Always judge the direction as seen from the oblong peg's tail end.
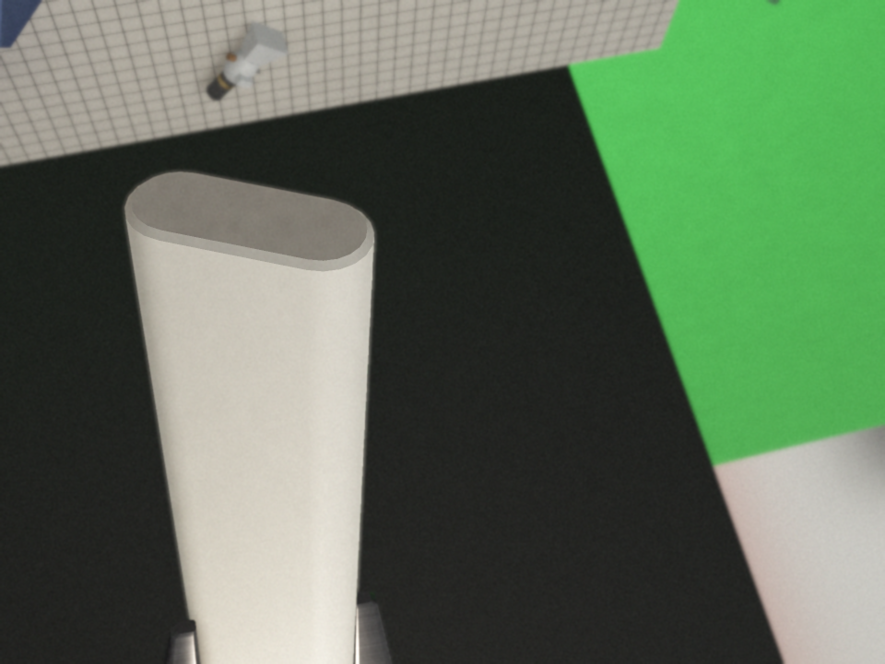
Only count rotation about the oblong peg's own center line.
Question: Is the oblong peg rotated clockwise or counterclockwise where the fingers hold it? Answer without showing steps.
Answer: counterclockwise
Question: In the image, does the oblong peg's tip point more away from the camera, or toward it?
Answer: toward
